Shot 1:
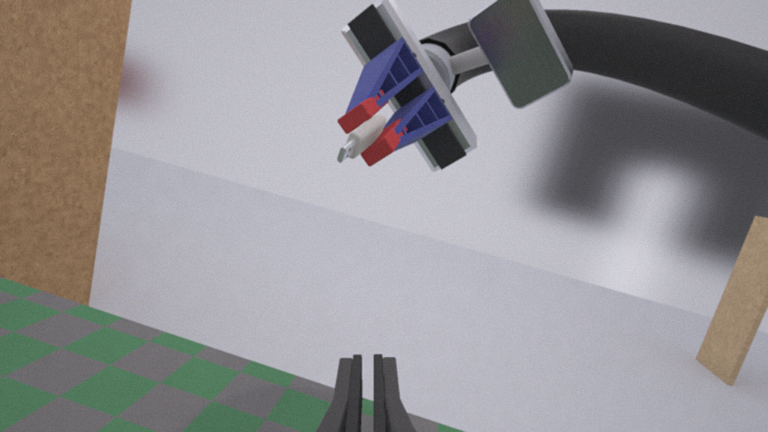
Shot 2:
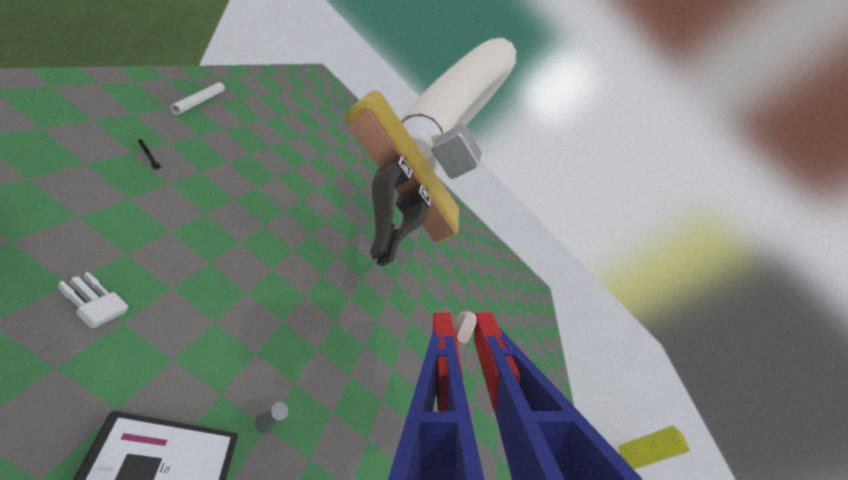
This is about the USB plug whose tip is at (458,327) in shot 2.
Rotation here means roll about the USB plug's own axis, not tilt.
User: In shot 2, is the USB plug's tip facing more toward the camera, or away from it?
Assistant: Away
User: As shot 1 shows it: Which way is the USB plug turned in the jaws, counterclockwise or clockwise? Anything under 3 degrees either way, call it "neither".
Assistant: Counterclockwise
